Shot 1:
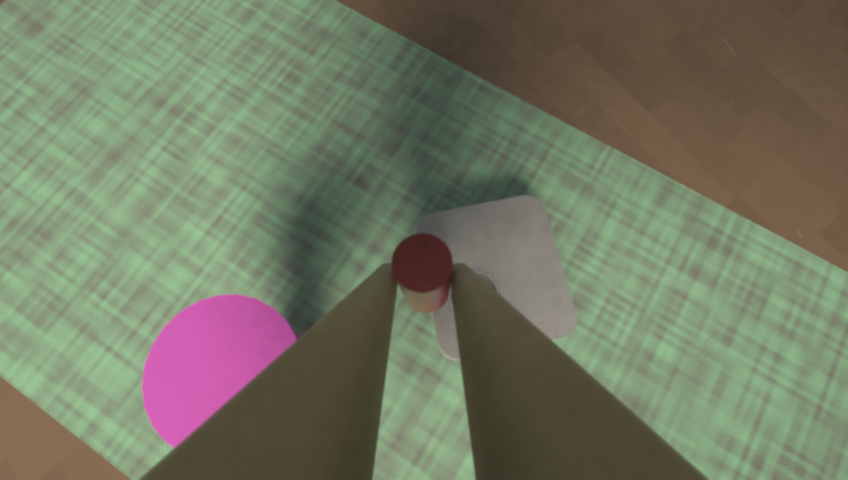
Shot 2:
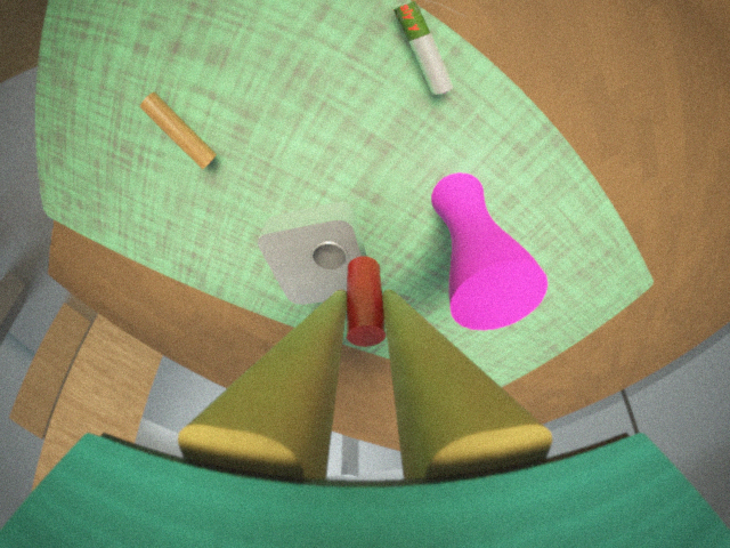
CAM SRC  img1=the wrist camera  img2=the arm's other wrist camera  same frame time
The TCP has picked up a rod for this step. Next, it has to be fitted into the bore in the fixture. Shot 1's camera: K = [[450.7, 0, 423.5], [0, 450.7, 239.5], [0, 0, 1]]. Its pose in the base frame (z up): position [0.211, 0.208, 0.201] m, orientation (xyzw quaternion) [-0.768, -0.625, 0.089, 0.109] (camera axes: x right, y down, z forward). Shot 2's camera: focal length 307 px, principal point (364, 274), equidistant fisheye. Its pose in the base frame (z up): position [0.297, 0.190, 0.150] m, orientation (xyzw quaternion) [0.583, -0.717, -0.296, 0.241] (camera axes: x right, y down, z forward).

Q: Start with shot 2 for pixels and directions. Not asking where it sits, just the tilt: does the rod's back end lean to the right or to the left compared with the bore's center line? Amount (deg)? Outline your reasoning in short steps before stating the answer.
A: Leading end at (363, 268)
30 mm back along its center line: (365, 311)
If it were straight, that would be at (363, 311)
The difference has a component of 2.0 px to the right
At about 2.05 px/mm, that's 2.0 / 2.05 = 1.0 mm
Its back end leans asin(1.0 / 30) = 2° that way, so its leading end points to the left
Final answer: Right, 2°
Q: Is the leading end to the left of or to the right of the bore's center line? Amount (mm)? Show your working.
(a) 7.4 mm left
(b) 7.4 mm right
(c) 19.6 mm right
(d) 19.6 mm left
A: Leading end at (363, 268), bore at (329, 257)
Gap along the axis ≈ 8.1 mm
Pushed straight in, it lands at (363, 258)
Its miss has a component of 34.3 px to the right
Scale that way ≈ 1.75 px/mm
Offset = 34.3 / 1.75 = 19.6 mm
Final answer: c
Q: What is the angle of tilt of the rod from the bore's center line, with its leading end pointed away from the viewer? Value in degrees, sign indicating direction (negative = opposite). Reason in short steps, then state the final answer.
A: Leading end at (363, 268)
30 mm back along its center line: (365, 311)
If it were straight, that would be at (363, 311)
The difference has a component of 0.2 px away from the viewer
At about 1.28 px/mm, that's 0.2 / 1.28 = 0.2 mm
Its back end leans asin(0.2 / 30) = 0° that way
Final answer: 0
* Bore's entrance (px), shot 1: (474, 295)
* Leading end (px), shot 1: (426, 289)
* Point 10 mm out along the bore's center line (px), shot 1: (477, 291)
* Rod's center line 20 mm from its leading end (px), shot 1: (424, 279)
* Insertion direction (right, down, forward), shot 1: [0.00, 0.28, 0.96]
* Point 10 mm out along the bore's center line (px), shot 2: (327, 269)
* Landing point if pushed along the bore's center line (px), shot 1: (426, 293)
